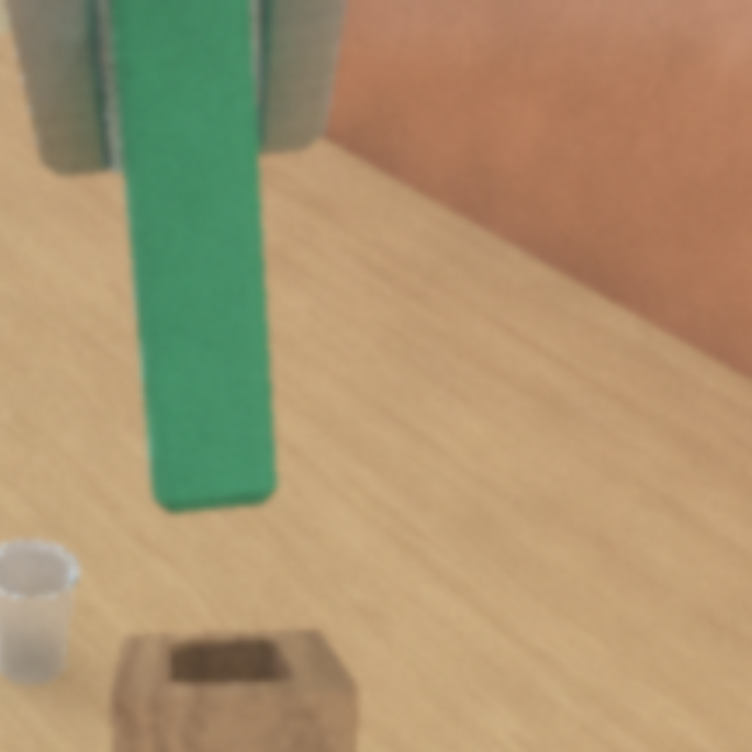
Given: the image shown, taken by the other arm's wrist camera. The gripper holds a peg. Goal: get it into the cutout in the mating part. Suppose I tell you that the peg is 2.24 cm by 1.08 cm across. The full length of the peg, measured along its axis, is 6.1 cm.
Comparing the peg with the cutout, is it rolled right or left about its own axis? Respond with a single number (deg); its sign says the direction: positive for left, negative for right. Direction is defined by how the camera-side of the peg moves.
-2
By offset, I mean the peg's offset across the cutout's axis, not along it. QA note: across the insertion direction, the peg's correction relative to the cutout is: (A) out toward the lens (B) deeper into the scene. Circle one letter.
B
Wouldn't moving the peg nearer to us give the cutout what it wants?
No
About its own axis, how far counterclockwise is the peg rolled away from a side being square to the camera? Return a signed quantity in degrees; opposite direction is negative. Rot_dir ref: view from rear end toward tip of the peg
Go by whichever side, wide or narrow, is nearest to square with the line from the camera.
3
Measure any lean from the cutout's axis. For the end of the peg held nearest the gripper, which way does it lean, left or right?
left
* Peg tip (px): (210, 502)
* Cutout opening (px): (226, 659)
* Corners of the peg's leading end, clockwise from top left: (163, 500), (246, 492), (265, 505), (168, 514)
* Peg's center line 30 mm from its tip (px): (184, 143)
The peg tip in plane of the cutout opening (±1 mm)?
No
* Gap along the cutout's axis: 15.4 mm
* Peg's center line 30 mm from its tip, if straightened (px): (205, 141)
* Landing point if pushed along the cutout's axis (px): (212, 666)
